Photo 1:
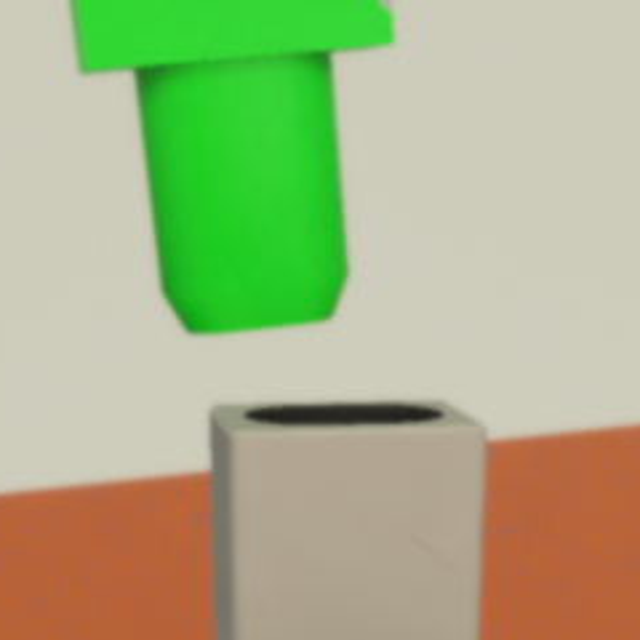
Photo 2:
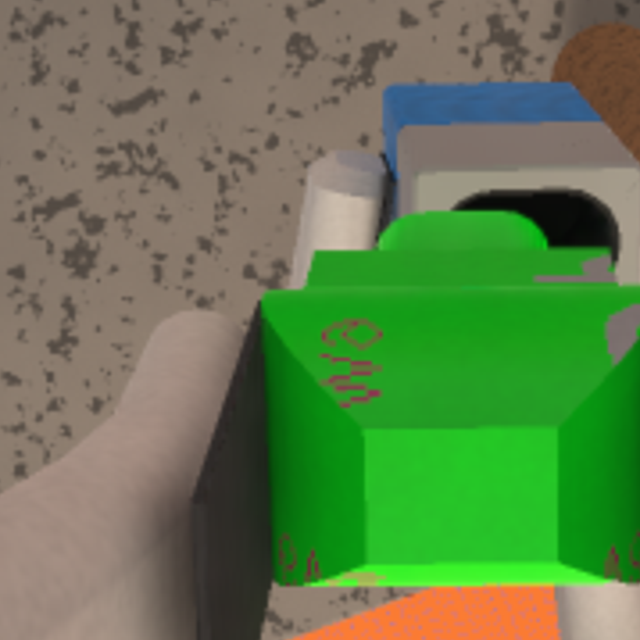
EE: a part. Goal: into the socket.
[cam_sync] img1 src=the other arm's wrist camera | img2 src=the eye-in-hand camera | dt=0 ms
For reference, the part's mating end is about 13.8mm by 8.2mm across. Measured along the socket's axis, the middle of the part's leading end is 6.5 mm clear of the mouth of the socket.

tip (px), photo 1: (259, 324)
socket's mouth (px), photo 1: (344, 414)
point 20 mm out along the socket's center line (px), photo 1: (346, 125)
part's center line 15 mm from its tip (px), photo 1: (237, 101)
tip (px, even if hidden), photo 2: (461, 253)
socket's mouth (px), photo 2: (528, 246)
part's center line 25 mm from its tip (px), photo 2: (461, 345)
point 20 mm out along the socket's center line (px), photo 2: (562, 311)
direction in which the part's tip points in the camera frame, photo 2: [0.01, -0.35, 0.94]
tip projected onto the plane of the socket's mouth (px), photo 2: (454, 234)
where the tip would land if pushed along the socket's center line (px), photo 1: (260, 413)

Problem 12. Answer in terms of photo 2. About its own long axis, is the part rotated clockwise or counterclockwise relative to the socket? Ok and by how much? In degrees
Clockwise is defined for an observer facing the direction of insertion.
1 degree counterclockwise

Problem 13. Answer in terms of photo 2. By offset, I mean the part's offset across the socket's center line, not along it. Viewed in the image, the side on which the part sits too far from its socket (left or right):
Left

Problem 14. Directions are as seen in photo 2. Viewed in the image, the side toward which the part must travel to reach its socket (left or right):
Right

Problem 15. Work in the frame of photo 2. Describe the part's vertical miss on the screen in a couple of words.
Too far up

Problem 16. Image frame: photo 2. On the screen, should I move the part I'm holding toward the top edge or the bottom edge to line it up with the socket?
bottom

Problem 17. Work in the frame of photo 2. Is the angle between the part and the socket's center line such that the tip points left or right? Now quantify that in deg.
5 degrees right

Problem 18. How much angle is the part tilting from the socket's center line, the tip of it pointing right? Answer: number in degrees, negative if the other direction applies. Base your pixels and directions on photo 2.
5
